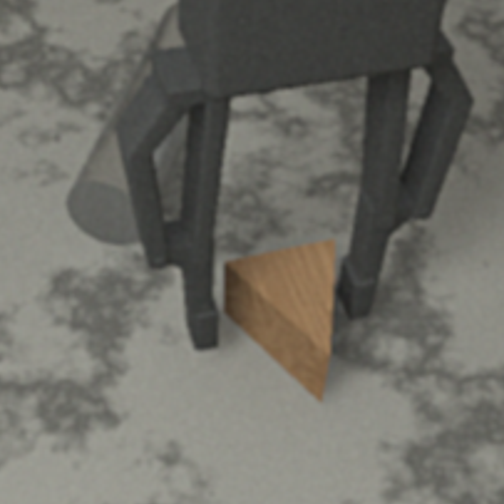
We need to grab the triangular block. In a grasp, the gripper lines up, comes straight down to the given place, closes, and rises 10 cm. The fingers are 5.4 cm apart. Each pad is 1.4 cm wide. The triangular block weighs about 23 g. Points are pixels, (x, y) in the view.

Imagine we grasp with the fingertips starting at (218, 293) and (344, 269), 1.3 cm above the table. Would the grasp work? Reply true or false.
true
